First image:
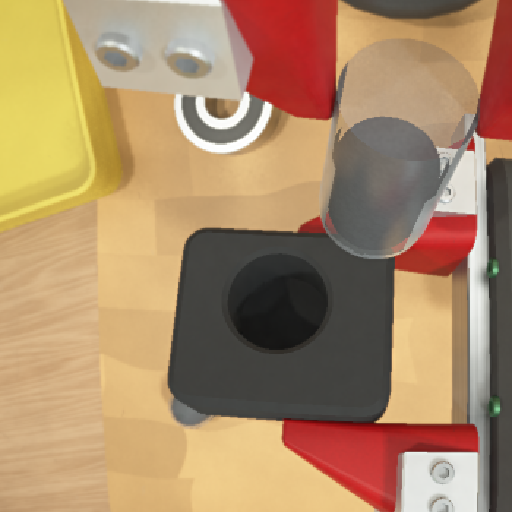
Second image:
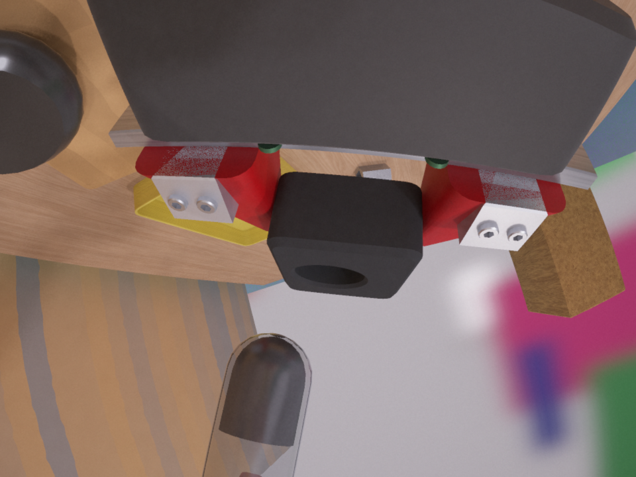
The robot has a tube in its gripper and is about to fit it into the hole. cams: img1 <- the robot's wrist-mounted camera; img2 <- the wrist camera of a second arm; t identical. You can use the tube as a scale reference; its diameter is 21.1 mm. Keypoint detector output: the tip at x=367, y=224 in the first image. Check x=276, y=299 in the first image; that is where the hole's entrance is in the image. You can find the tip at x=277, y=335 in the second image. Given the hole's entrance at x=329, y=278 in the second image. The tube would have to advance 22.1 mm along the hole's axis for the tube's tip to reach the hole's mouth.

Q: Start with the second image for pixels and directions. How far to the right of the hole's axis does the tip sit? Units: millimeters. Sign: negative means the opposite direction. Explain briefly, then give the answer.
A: Tip at x=277, y=335, hole at x=329, y=278
Gap along the axis ≈ 22.1 mm
Pushed straight in, it lands at x=290, y=253
Its miss has a component of 41.3 px left
Scale that way ≈ 3.41 px/mm
Offset = 41.3 / 3.41 = 12.1 mm
Answer: -12.1

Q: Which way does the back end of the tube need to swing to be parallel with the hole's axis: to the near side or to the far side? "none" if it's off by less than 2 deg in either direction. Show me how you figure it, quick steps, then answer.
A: Tip at x=277, y=335
30 mm back along its center line: x=252, y=452
If it were straight, that would be at x=261, y=451
The difference has a component of 3.6 px to the near side
At about 1.06 px/mm, that's 3.6 / 1.06 = 3.4 mm
Its back end leans asin(3.4 / 30) = 7° that way, so its tip points to the far side
Answer: far side

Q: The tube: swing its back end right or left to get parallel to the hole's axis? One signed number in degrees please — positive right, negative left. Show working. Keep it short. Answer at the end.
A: Tip at x=277, y=335
30 mm back along its center line: x=252, y=452
If it were straight, that would be at x=261, y=451
The difference has a component of 7.4 px left
At about 4.19 px/mm, that's 7.4 / 4.19 = 1.8 mm
Its back end leans asin(1.8 / 30) = 3° that way, so its tip points right
Answer: 3

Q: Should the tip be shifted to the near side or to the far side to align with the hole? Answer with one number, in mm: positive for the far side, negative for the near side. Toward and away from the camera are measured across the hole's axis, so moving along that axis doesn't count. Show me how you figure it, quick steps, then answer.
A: The second image: tip at x=277, y=335, hole at x=329, y=278
The first image: tip at x=367, y=224, hole at x=276, y=299
Let g be the gap along the axis, d the offset away from the second image's camera, and s the offset to the right in the second image
s ≈ -12.1 mm
In the second image it looks 15.9 mm out along the axis: 0.96 g + 0.28 d + 0.02 s = 15.9
In the first image it looks 22.1 mm across the axis (right is positive): -0.86 d - 0.52 s = 22.1
Solving: g = 22.2 mm, d = -18.4 mm
Answer: 18.4
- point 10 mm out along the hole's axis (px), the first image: x=271, y=286
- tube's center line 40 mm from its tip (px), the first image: x=402, y=118
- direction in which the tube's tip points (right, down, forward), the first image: [-0.11, 0.51, 0.85]
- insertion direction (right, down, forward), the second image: [0.12, -0.91, 0.39]
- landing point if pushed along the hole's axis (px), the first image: x=366, y=259

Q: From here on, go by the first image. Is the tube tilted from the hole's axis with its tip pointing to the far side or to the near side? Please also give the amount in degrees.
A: near side, 1 deg

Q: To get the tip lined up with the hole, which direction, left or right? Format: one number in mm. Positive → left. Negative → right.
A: 21.3

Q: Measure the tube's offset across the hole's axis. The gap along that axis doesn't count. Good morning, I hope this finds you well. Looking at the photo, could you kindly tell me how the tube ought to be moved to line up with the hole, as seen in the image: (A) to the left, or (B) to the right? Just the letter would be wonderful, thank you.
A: A
